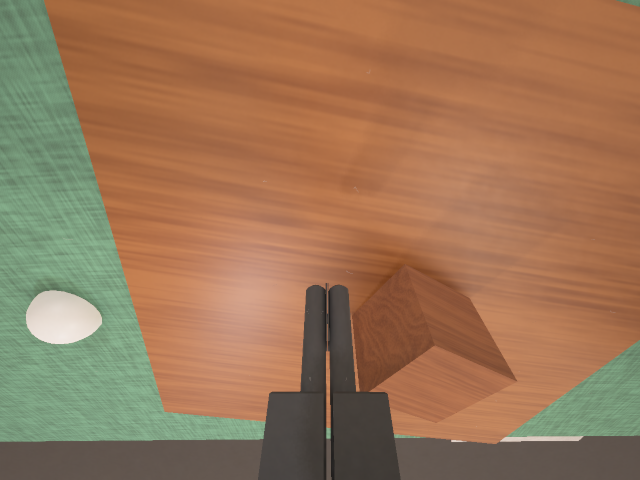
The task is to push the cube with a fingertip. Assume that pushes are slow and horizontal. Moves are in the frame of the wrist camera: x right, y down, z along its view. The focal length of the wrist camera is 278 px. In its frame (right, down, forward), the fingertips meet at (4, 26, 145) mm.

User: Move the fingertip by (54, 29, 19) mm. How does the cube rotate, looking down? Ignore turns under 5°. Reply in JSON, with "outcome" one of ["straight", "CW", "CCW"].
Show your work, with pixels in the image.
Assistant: The push goes from (327, 288) to (416, 332).
In the image, it goes mostly right.
The center of mass is at (420, 343). Projected to the push's height, it's at (423, 351).
The push's line passes above the center of mass.
Pushing right, above the center of mass, turns it clockwise.
Answer: {"outcome": "CW"}

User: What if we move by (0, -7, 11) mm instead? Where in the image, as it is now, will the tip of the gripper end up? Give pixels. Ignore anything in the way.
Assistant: (326, 273)

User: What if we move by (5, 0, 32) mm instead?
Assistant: (333, 280)

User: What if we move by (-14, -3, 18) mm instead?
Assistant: (303, 278)

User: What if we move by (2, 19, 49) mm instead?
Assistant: (328, 304)

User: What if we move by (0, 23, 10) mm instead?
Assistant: (326, 326)
